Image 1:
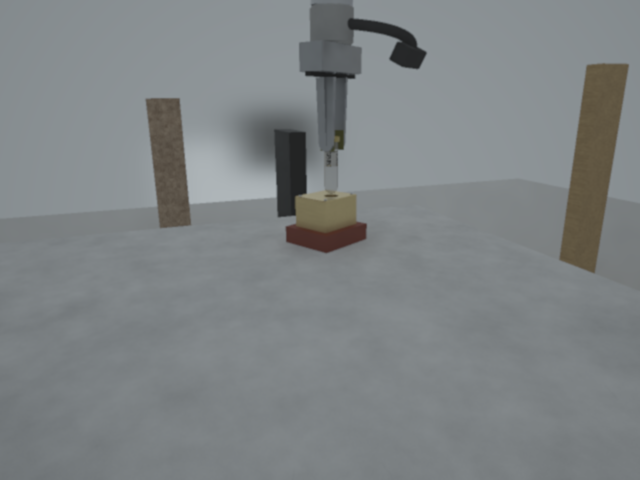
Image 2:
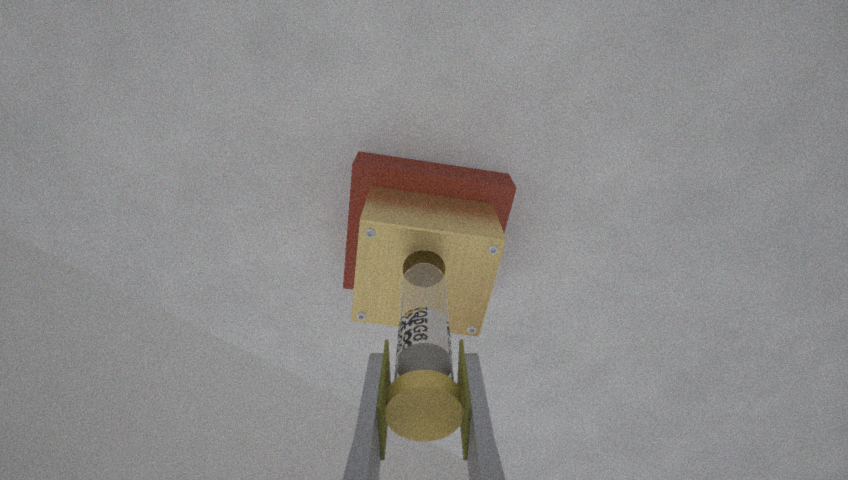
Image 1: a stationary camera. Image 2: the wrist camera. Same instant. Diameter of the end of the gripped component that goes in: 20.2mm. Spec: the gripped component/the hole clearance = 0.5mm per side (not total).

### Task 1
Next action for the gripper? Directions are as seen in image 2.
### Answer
It's lined up and straight, so push it straight in.
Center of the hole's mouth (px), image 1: (331, 195)
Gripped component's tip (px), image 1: (331, 193)
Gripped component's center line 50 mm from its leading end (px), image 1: (331, 159)
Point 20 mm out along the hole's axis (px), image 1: (331, 182)
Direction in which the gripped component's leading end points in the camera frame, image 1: [0.01, 0.96, 0.27]
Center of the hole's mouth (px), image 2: (424, 269)
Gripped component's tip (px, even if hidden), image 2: (424, 273)
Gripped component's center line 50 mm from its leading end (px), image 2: (424, 344)
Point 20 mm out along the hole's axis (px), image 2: (424, 292)
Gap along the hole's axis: 4 mm
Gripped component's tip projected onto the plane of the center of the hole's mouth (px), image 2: (424, 269)
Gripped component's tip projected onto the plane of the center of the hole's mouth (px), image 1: (331, 195)
